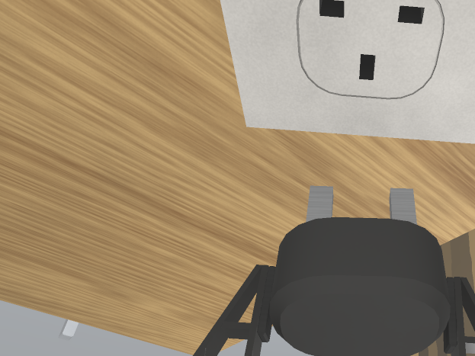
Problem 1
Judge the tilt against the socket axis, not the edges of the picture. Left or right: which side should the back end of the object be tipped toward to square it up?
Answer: Left
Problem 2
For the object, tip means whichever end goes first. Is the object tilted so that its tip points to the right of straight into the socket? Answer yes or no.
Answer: no
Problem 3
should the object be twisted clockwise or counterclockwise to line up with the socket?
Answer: clockwise
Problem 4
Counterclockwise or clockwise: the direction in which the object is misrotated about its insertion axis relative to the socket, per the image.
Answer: counterclockwise
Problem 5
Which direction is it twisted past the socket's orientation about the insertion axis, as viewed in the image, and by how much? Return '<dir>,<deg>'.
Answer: counterclockwise,1.6
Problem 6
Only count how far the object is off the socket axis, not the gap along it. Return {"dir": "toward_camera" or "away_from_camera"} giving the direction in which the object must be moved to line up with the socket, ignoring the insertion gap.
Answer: {"dir": "toward_camera"}
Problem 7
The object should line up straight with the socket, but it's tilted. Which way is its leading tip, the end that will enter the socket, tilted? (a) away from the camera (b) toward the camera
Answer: a
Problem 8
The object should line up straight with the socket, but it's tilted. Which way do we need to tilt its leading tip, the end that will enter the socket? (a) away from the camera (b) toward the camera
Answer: b
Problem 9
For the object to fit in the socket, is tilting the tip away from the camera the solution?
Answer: No
